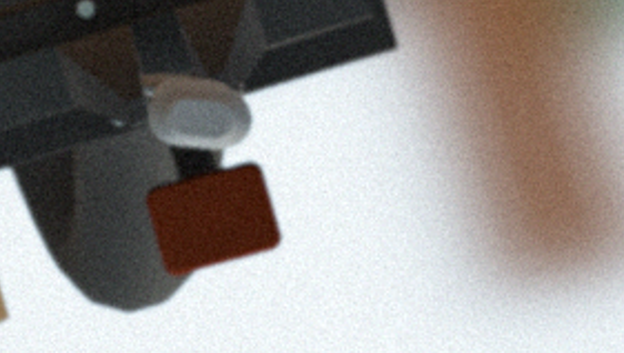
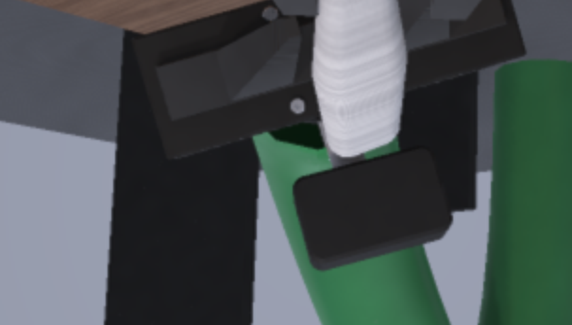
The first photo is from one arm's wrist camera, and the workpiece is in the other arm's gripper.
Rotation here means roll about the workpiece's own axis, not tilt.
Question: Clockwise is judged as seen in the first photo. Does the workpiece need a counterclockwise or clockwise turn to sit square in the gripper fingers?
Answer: counterclockwise
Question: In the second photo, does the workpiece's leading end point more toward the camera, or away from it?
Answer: away
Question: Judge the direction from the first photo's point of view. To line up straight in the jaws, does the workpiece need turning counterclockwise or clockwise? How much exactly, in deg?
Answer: 23 deg counterclockwise
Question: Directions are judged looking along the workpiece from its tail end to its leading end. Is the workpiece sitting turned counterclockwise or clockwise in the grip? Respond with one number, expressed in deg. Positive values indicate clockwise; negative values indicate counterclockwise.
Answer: -23
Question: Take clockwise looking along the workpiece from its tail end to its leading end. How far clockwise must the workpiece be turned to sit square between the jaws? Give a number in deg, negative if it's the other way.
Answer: 23
